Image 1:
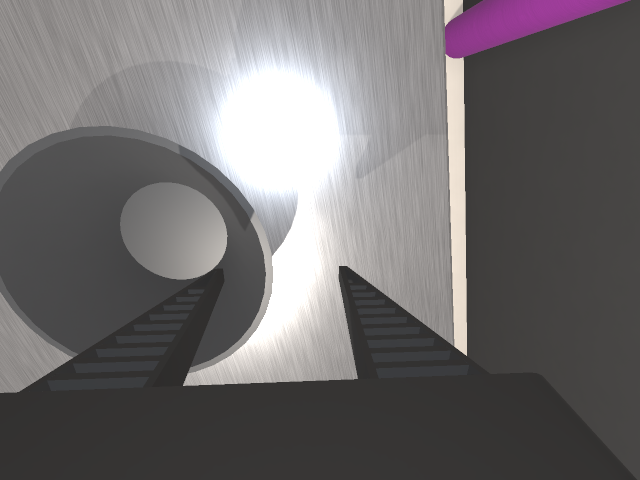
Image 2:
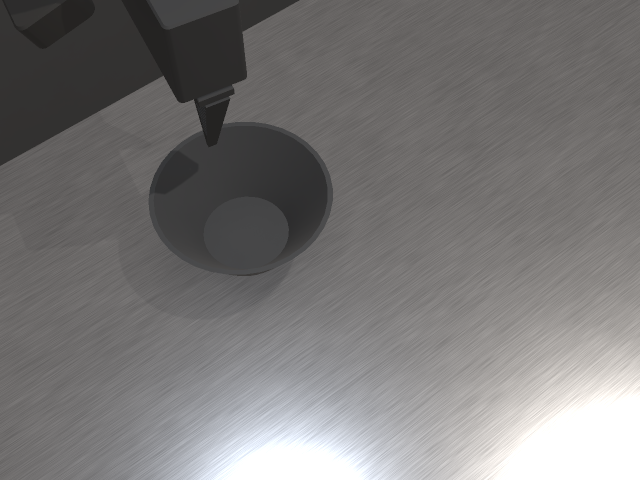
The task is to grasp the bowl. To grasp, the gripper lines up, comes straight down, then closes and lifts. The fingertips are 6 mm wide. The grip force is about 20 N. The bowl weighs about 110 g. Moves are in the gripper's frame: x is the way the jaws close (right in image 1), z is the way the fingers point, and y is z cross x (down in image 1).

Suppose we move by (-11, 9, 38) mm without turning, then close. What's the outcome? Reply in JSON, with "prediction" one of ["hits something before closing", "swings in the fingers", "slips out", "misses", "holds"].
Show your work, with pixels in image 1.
Open fingertips: (221, 256) and (311, 254)
Their height above the table: 24 mm
Way in: clear.
The fingers overlap it by 28 mm from their tips.
Width at the pads: 20 mm
Once gripped, the pads press on it about 15° from head-on.
Weight: about 110 g
Center of mass: (161, 246), 52 mm horizontally from the middle of where it's gripped
That's more twist than the pads can resist.
Answer: {"prediction": "swings in the fingers"}
